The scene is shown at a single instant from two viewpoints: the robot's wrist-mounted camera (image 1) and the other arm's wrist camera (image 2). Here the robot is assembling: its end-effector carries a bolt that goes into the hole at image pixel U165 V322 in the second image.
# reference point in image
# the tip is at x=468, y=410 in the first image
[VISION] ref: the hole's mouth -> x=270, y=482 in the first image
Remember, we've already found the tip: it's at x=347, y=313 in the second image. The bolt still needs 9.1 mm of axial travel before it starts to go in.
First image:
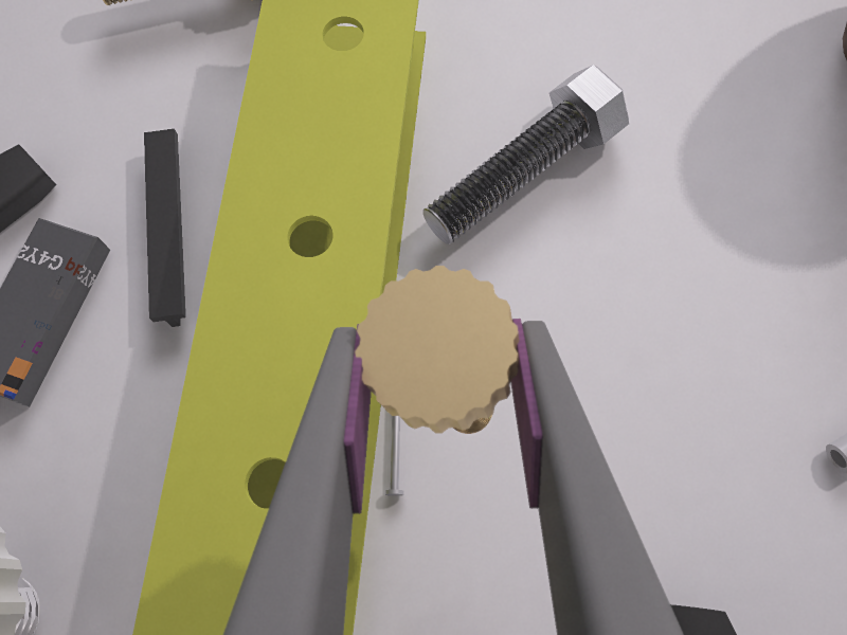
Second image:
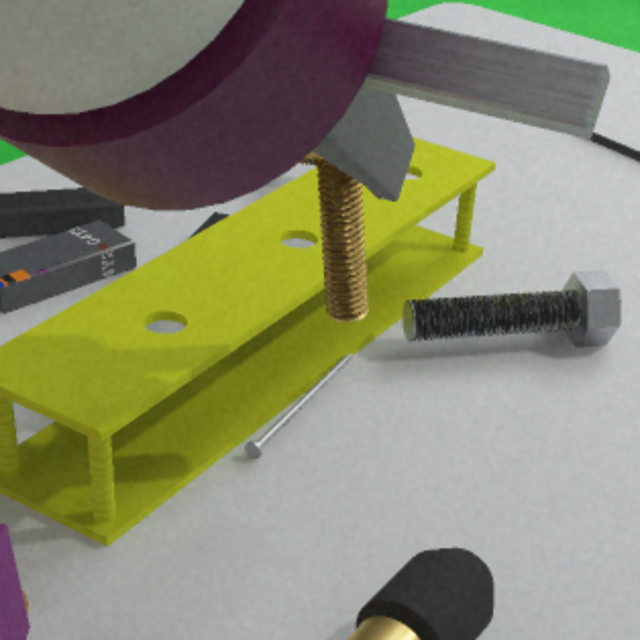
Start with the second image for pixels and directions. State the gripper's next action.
Swing the bolt's tail end 7 degrees right and 3 degrees toward the camera, pivoting on its tip. Shift the bolt 42.6 mm left and 8.7 mm away from the camera. Then guide it straight in.
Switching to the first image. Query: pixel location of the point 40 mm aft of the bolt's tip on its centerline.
x=443, y=358
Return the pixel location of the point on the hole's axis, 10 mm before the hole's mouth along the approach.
x=259, y=475
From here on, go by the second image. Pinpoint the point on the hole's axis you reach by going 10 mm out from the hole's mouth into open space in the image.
x=164, y=284
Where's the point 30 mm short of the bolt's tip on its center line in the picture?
x=340, y=189
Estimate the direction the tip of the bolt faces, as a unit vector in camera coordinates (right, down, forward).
[0.05, 0.81, 0.58]
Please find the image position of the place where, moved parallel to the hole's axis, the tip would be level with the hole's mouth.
x=344, y=347
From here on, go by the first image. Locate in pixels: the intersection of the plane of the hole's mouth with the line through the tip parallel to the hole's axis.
x=467, y=420
